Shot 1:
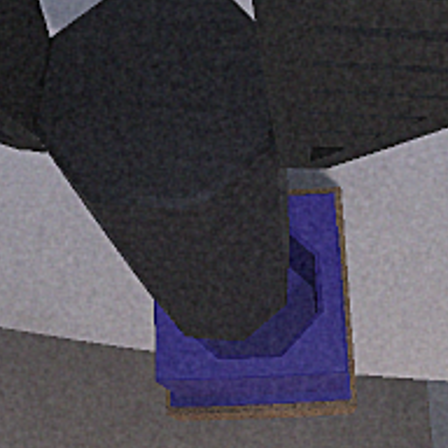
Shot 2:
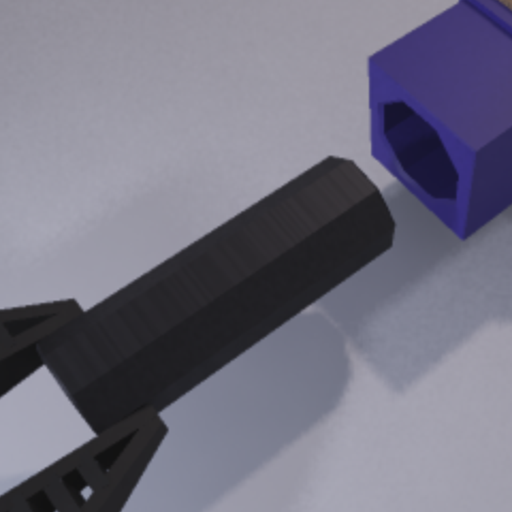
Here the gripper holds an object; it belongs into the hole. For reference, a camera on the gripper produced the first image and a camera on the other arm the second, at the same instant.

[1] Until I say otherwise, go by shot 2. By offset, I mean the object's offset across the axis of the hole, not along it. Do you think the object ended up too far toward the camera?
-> Yes
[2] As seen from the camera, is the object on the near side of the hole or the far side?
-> near
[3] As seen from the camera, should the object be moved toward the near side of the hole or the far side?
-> far
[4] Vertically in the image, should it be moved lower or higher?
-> Higher
